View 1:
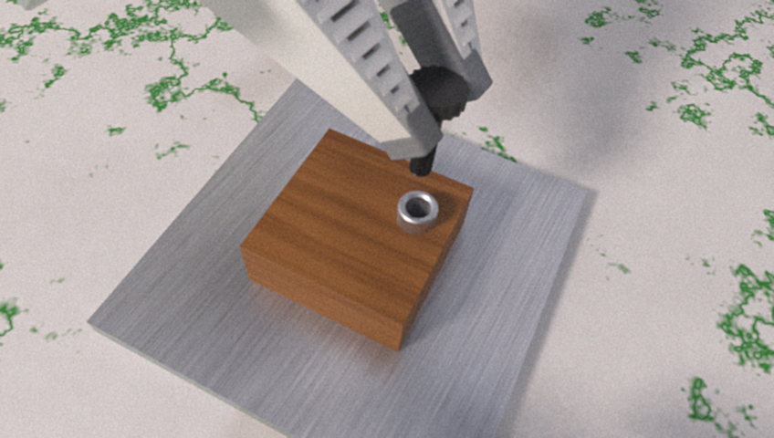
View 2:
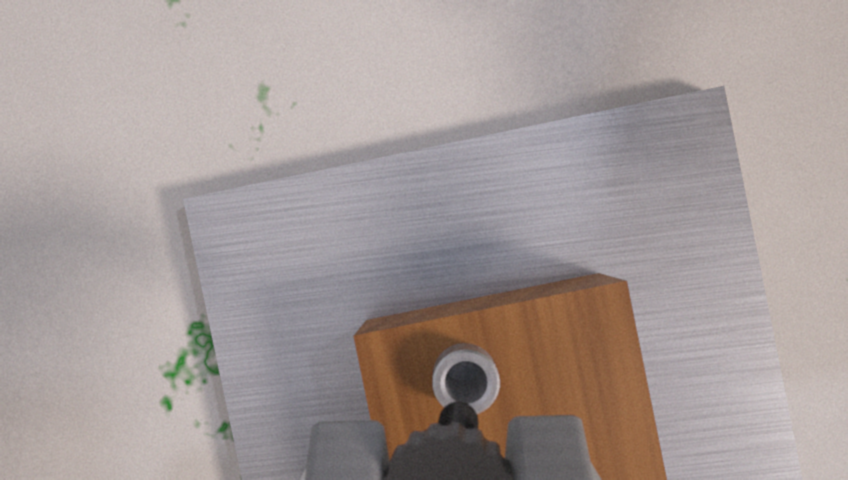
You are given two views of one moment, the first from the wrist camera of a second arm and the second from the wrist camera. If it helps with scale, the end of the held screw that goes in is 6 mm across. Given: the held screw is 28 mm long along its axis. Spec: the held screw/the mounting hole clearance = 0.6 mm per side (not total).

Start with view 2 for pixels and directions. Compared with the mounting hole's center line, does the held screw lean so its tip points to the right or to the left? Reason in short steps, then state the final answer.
Tip at (458, 420)
20 mm back along its center line: (451, 475)
If it were straight, that would be at (464, 475)
The difference has a component of 13.0 px to the left
At about 8.83 px/mm, that's 13.0 / 8.83 = 1.5 mm
Its rear end leans asin(1.5 / 20) = 4° that way, so its tip points to the right
=> right
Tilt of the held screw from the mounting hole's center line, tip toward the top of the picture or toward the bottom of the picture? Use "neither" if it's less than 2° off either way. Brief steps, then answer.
Tip at (458, 420)
20 mm back along its center line: (451, 475)
If it were straight, that would be at (464, 475)
The difference has a component of 0.3 px toward the bottom of the picture
At about 8.76 px/mm, that's 0.3 / 8.76 = 0.0 mm
Its rear end leans asin(0.0 / 20) = 0° that way
=> neither
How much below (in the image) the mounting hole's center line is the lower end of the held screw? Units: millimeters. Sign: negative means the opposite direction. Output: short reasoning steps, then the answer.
Tip at (458, 420), mounting hole at (466, 383)
Gap along the axis ≈ 12.8 mm
Pushed straight in, it lands at (456, 396)
Its miss has a component of 13.2 px toward the bottom of the picture
Scale that way ≈ 5.98 px/mm
Offset = 13.2 / 5.98 = 2.2 mm
=> 2.2
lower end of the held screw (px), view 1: (420, 169)
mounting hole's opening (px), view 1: (418, 206)
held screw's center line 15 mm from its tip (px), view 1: (429, 127)
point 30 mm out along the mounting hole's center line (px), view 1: (431, 131)
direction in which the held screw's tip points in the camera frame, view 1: [-0.10, 0.60, 0.79]
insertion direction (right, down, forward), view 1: [-0.05, 0.56, 0.83]
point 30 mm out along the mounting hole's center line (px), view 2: (477, 447)
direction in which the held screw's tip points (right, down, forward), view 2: [0.10, -0.02, 1.00]
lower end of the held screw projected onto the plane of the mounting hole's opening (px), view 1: (415, 198)
